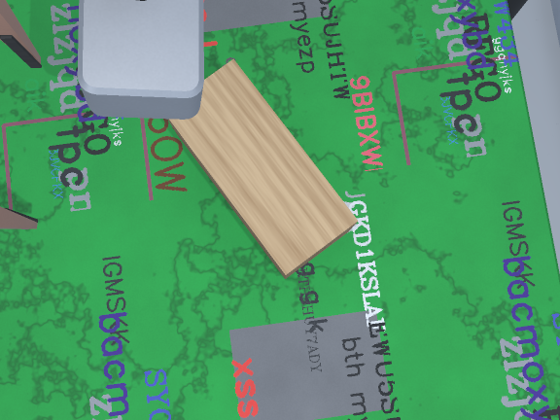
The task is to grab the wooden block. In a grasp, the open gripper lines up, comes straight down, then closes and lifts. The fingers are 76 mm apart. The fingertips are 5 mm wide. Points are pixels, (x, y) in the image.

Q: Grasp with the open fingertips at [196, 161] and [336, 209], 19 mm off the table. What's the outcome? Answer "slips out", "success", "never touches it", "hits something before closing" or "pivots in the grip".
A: hits something before closing
